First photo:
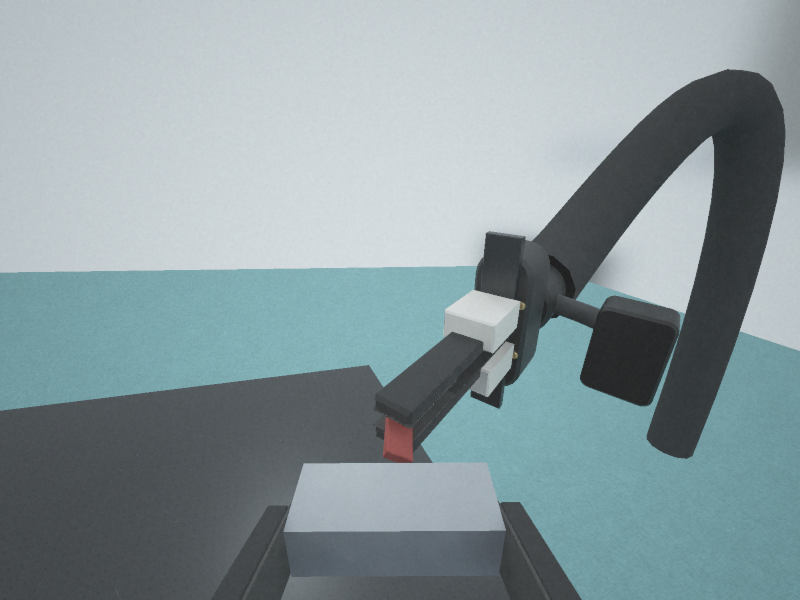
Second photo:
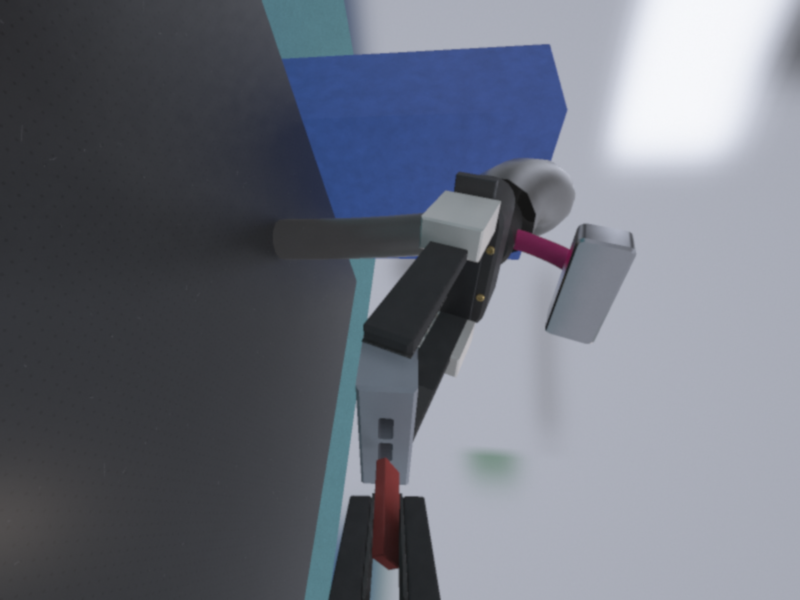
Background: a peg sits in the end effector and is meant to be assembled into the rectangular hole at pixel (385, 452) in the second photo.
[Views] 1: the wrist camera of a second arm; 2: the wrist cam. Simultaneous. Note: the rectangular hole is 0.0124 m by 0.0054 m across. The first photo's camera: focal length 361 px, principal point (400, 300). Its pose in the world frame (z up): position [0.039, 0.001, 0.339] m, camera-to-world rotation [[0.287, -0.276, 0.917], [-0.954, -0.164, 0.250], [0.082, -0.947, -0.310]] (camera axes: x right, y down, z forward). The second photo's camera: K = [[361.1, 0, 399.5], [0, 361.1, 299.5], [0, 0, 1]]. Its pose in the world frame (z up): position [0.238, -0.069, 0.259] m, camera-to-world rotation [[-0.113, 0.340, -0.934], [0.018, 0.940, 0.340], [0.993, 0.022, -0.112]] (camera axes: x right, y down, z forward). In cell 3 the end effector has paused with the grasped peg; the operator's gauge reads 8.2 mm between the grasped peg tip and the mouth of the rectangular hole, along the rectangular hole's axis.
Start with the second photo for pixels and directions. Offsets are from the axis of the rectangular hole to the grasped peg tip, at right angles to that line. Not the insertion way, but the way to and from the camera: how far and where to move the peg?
5.9 mm farther from the camera

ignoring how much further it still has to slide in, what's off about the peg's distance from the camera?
it's too close

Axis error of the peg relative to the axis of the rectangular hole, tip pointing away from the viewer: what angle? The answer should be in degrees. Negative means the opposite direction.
1

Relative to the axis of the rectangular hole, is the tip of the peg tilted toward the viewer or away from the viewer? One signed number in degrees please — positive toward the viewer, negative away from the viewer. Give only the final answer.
-1

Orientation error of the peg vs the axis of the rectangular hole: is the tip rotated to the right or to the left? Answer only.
Left

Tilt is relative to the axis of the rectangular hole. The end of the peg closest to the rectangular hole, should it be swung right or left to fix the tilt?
It should be swung right.

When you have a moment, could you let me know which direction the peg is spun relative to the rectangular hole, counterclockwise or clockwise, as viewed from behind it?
Counterclockwise

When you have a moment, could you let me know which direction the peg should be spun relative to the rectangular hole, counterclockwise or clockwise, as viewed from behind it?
Clockwise

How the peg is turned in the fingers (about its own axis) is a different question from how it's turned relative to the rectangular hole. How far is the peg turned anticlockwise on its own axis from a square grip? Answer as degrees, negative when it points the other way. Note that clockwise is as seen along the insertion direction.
27
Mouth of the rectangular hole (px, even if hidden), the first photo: (380, 481)
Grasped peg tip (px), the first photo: (397, 459)
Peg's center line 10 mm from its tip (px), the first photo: (398, 438)
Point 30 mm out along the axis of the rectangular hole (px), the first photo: (384, 421)
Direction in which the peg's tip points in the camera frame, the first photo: [-0.02, 0.41, -0.91]
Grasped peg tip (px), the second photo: (388, 465)
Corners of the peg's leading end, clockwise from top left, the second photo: (375, 459), (386, 456), (400, 472), (390, 474)
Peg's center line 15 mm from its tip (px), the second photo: (386, 513)
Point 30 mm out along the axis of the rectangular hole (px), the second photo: (379, 546)
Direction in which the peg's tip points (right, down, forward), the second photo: [0.00, -0.59, 0.81]
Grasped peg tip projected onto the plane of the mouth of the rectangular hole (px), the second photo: (389, 443)
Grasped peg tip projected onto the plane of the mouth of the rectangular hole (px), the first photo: (397, 478)
